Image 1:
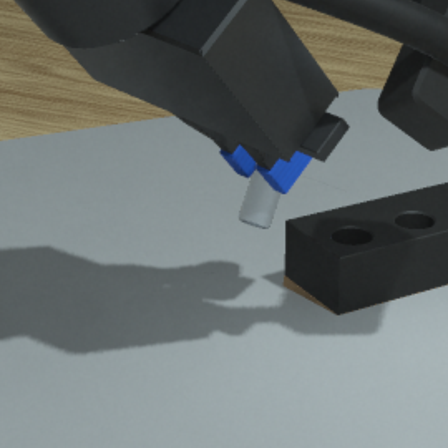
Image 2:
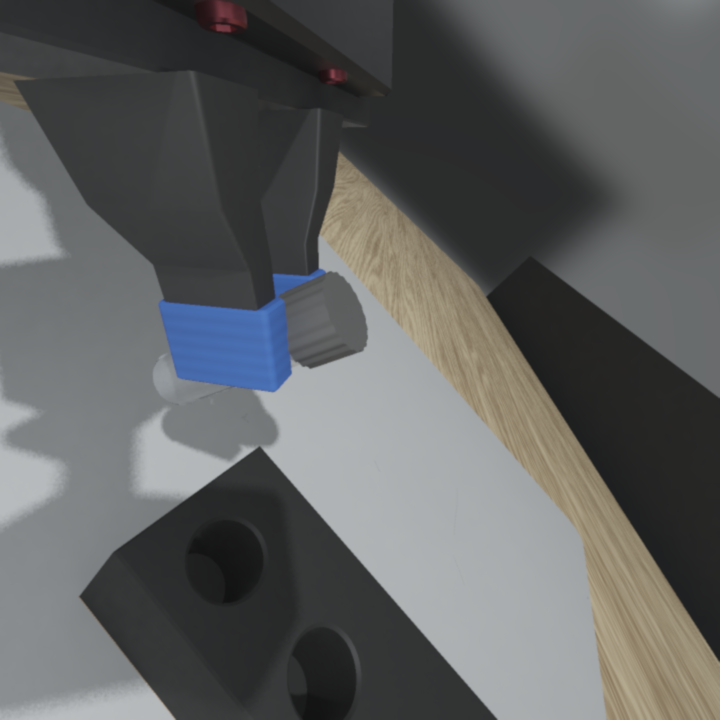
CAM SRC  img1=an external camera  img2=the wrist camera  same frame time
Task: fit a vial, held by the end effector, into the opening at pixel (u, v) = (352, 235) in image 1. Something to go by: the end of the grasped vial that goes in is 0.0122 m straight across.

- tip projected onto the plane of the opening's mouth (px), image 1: (253, 244)
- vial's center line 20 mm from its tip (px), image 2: (242, 352)
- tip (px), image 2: (175, 379)
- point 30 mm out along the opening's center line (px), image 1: (354, 163)
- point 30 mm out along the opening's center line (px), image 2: (309, 489)
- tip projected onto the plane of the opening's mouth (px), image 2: (162, 401)
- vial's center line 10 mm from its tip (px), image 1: (261, 198)

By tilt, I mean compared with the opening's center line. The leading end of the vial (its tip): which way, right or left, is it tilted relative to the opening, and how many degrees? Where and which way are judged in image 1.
Left, 17°

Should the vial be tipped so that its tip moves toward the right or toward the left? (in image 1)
Its tip should move toward the right.

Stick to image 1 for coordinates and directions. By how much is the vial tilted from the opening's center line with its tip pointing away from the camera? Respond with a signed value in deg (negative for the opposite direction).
-19

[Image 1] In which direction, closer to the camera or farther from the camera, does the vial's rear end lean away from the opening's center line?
farther
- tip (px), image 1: (253, 224)

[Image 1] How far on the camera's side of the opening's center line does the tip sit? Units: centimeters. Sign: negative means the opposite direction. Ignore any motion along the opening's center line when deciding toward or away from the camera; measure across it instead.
0.99
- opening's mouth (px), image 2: (229, 557)

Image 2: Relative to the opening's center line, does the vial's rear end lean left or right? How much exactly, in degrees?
25° right

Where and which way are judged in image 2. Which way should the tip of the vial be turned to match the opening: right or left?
Right
